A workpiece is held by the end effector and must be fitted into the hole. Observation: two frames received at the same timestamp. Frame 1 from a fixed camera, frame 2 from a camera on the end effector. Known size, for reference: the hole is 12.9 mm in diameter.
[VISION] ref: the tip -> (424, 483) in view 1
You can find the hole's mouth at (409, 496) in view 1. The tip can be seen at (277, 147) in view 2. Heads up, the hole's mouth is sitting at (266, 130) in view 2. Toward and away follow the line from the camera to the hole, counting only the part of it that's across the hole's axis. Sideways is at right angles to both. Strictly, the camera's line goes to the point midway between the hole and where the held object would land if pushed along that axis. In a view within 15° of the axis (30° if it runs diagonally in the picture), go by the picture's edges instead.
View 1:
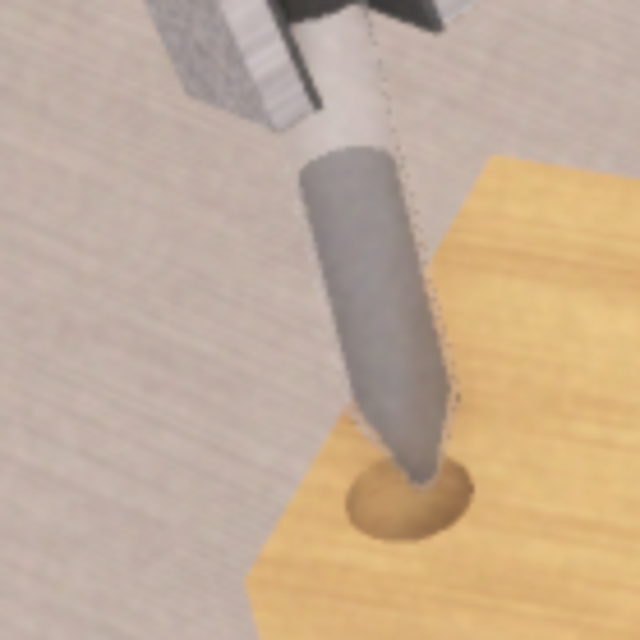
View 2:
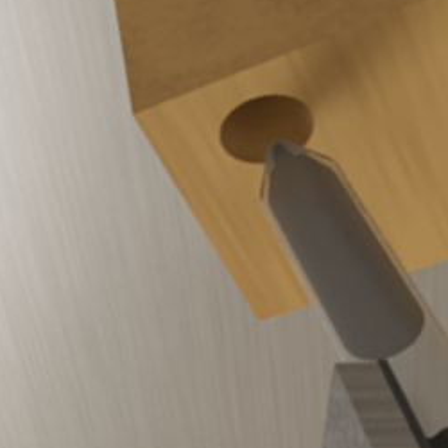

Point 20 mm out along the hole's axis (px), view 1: (374, 358)
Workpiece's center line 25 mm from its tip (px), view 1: (373, 278)
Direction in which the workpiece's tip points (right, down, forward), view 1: [0.07, 0.81, 0.58]
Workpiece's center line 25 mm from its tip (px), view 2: (343, 259)
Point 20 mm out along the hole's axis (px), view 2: (296, 238)
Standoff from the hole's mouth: 0.0019 m
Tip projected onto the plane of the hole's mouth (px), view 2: (274, 137)
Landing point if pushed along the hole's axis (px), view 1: (428, 496)
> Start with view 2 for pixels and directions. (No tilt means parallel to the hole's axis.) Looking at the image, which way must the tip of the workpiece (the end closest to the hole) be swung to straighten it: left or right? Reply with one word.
right
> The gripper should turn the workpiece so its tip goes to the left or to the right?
So the tip goes to the right.
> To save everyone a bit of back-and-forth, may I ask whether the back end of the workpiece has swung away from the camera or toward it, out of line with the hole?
Toward
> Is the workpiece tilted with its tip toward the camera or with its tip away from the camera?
It's tilted 8° with its tip away from the camera.
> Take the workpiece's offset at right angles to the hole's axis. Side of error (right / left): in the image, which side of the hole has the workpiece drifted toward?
Right
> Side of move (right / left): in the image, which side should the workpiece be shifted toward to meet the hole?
Left
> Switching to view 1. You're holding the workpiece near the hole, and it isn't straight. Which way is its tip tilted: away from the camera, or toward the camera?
toward
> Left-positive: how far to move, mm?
1.8 mm
